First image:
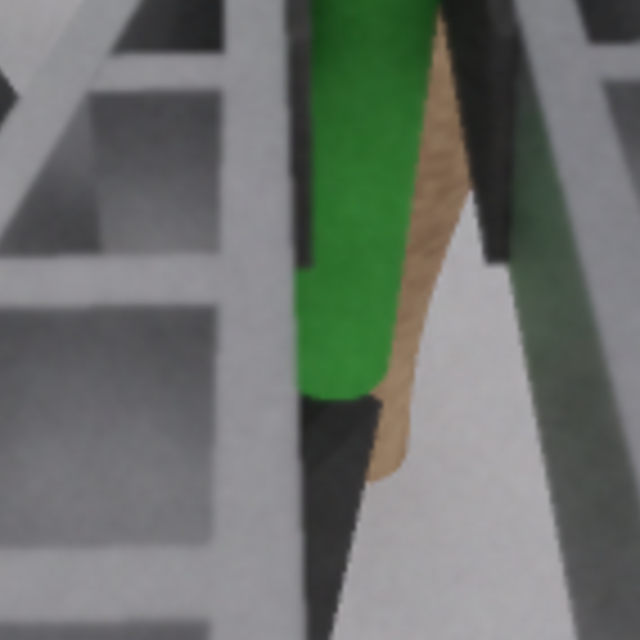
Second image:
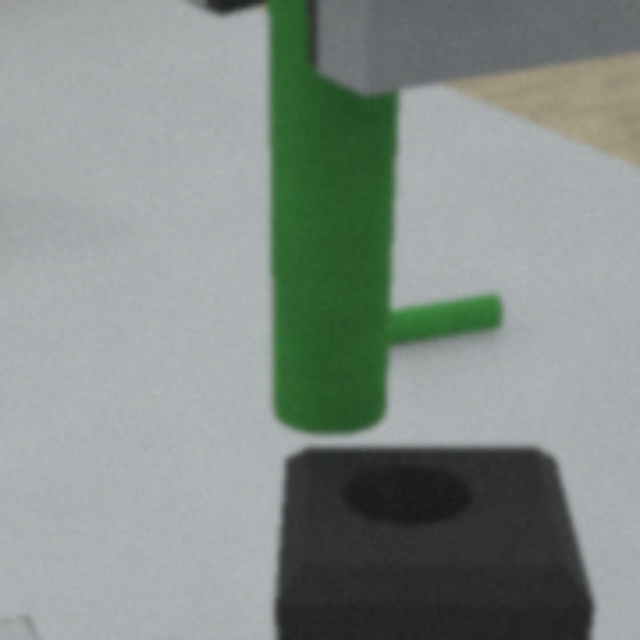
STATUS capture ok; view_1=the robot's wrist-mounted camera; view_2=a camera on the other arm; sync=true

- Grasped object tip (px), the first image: [330, 353]
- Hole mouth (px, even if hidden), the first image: [200, 378]
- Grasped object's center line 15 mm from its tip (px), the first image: [349, 193]
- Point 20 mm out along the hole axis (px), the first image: [229, 170]
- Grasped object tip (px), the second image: [329, 409]
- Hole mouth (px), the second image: [407, 494]
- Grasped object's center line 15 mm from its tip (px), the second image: [332, 207]
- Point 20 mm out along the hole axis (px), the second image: [417, 211]
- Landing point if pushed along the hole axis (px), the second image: [329, 452]
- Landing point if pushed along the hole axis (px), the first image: [323, 387]

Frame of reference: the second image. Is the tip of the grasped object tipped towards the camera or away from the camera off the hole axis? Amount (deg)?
3° away

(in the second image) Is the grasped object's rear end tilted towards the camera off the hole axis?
Yes

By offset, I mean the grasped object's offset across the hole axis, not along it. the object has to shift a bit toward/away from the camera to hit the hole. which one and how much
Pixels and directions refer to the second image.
toward, 6.9 mm

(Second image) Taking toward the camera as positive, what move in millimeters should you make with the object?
6.9 mm
